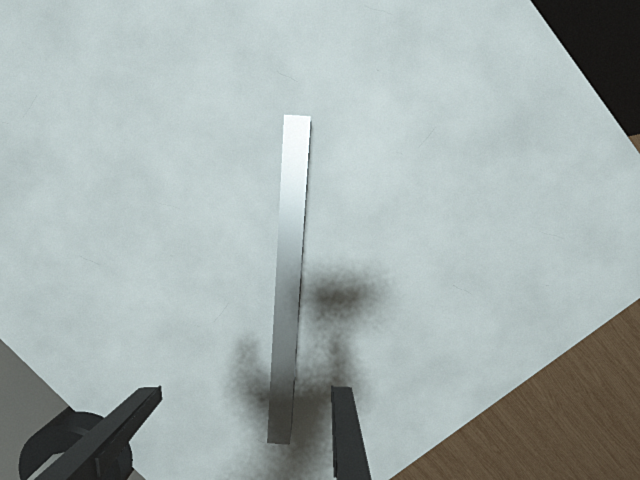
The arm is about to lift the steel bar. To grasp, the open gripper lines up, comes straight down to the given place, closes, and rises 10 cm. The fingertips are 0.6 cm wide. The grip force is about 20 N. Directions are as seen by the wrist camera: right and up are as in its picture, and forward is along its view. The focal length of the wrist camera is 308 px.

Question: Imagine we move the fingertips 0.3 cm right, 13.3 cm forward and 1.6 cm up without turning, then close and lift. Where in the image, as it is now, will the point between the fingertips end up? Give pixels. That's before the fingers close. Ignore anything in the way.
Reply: [288, 292]

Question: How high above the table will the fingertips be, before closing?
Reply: 0.8 cm

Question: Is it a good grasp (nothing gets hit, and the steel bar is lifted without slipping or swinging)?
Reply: Yes
